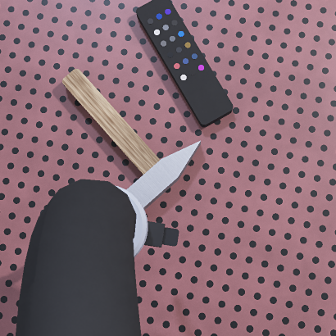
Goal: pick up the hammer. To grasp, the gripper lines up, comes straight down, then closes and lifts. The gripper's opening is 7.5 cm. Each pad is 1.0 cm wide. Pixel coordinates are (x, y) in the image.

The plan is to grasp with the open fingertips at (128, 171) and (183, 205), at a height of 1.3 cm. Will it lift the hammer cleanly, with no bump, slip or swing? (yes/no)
yes
